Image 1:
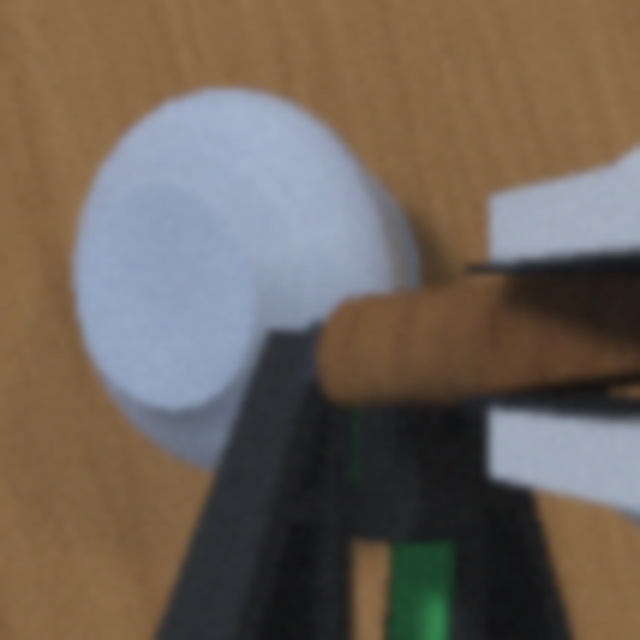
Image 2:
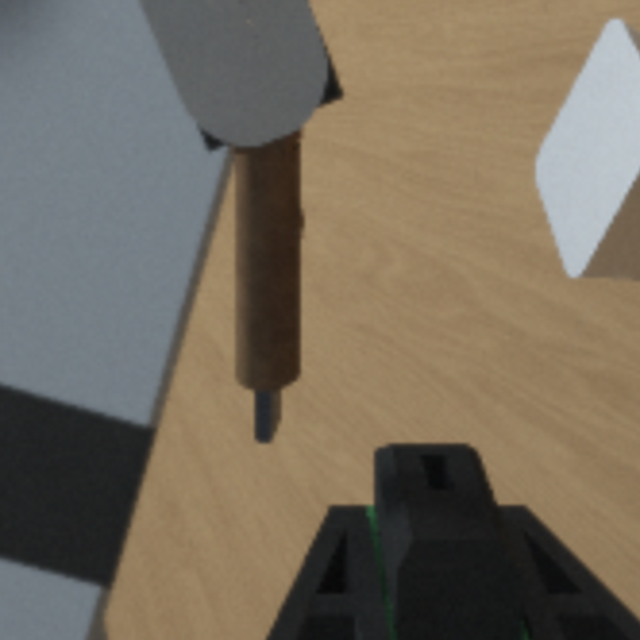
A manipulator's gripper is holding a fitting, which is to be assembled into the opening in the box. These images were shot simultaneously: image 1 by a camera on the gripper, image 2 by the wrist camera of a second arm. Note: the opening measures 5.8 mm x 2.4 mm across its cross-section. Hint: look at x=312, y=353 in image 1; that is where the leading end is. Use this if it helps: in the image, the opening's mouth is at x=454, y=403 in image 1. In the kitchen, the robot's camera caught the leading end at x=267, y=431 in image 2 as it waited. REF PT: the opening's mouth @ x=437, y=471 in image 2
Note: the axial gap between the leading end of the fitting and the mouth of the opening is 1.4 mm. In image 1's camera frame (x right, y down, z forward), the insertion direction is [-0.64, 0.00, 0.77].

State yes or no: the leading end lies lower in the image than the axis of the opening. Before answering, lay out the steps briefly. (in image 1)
Leading end at x=312, y=353, opening at x=454, y=403
Gap along the axis ≈ 1.4 mm
Pushed straight in, it lands at x=302, y=353
Its miss has a component of 46.5 px up in the image
Scale that way ≈ 11.95 px/mm
Offset = 46.5 / 11.95 = 3.9 mm
Answer: no
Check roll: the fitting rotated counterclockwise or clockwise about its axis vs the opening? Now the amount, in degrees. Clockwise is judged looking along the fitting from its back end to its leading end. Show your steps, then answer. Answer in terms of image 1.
Across its leading end, its midline runs from x=307, y=384 to x=317, y=323
Matched to the opening, that would run from x=312, y=384 to x=311, y=322
So it's rolled about 13° clockwise
Answer: clockwise, 13°
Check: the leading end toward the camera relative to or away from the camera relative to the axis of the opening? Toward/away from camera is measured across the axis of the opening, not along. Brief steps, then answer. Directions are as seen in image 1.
Image 1: leading end at x=312, y=353, opening at x=454, y=403
Image 2: leading end at x=267, y=431, opening at x=437, y=471
Let g be the gap along the axis, d the offset away from image 1's camera, and s the offset downward in image 1
s ≈ -3.9 mm
In image 1 it looks -11.7 mm out along the axis: 0.62 g + 0.79 d + 0.01 s = -11.7
In image 2 it looks 2.1 mm out along the axis: 0.89 g + 0.06 d - 0.46 s = 2.1
Solving: g = 1.4 mm, d = -15.9 mm
Answer: toward
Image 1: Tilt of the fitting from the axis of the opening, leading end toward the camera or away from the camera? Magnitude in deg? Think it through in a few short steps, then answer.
If it were straight, the fitting would be seen about 35° from end-on
It's seen about 35° from end-on
Its back end leans 35 - 35 = 0°
Answer: 0°
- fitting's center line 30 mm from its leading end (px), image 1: x=552, y=336
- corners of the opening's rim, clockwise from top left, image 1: x=443, y=370, x=465, y=370, x=465, y=437, x=443, y=438
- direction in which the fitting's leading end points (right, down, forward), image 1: [-0.64, 0.04, 0.76]
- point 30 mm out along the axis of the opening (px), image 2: x=434, y=142
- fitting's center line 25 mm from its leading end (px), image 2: x=268, y=164
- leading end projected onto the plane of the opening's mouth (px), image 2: x=267, y=446
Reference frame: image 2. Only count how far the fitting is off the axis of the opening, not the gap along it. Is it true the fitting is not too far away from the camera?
No
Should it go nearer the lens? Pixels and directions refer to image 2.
Yes
